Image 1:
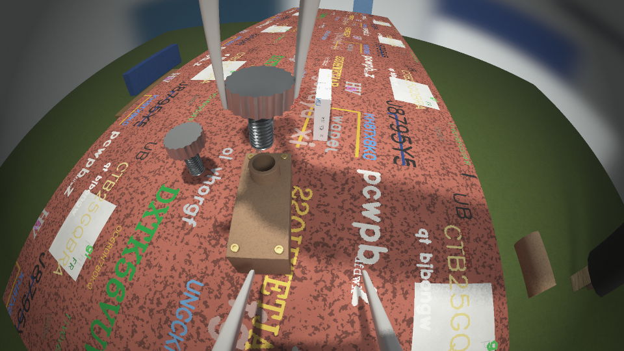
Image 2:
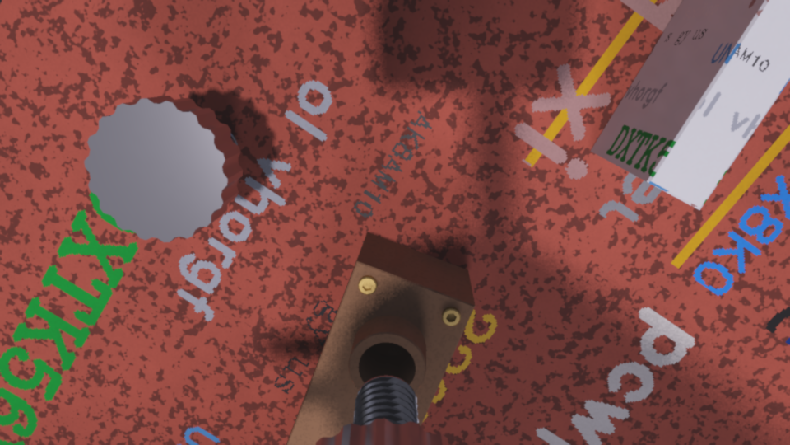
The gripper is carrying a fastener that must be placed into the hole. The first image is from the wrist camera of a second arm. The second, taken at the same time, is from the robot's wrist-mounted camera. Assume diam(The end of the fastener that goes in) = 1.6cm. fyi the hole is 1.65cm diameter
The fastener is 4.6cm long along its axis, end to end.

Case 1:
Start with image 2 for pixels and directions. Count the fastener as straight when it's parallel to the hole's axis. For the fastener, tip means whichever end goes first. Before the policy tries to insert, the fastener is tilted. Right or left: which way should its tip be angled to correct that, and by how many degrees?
Right, 4 degrees
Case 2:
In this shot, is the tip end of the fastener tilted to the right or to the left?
It's tilted to the left.
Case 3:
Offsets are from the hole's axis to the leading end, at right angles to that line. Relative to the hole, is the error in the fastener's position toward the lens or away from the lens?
Toward the lens
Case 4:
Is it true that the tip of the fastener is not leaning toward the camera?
No
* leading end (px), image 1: [261, 142]
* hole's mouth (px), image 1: [263, 162]
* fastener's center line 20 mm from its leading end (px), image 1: [260, 118]
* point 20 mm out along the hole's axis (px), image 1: [260, 141]
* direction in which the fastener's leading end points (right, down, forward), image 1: [-0.11, 0.65, 0.75]
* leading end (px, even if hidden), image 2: [386, 400]
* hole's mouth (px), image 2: [387, 368]
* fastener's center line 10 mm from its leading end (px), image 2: [385, 425]
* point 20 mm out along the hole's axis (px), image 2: [381, 408]
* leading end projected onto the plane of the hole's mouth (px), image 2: [390, 366]
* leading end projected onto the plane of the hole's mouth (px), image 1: [264, 161]
